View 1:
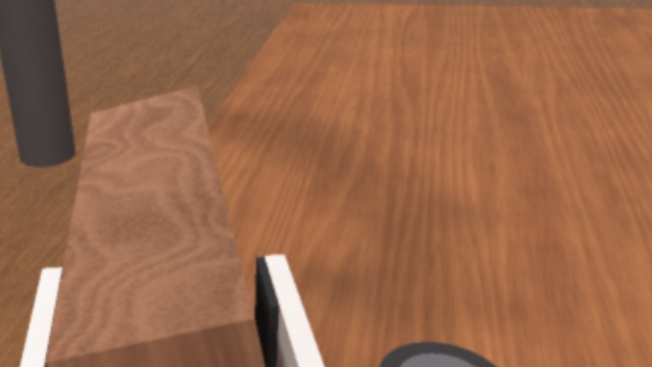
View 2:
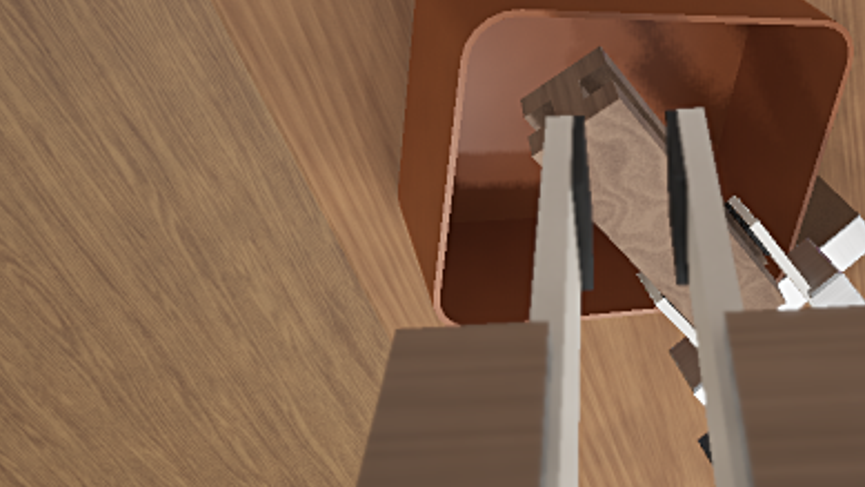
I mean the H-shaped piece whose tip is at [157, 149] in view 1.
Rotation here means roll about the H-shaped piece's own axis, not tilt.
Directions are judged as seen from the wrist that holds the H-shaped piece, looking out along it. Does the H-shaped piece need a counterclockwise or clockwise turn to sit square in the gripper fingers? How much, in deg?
clockwise, 11°

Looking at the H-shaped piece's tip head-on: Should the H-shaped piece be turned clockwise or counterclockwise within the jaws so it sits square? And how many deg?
counterclockwise, 11°

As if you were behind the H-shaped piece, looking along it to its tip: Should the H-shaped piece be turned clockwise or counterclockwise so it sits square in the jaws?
clockwise

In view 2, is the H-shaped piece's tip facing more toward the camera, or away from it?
toward
